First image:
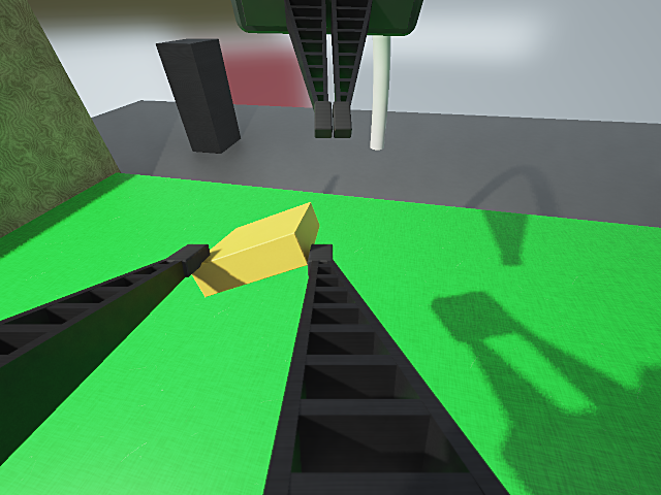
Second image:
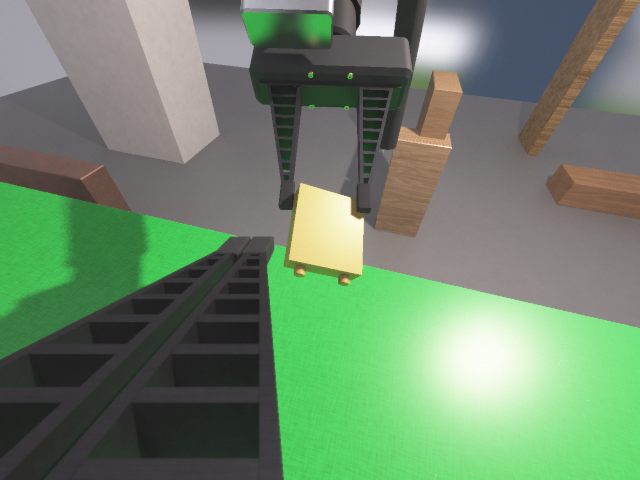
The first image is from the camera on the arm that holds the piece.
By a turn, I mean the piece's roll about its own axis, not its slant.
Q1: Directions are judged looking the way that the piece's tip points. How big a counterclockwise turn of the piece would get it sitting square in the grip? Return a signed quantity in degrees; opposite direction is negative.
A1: -20
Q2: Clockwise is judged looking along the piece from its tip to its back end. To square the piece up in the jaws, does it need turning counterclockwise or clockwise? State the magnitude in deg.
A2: counterclockwise, 20°
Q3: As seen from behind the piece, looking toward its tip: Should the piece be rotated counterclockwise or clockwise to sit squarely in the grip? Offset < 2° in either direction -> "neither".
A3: clockwise
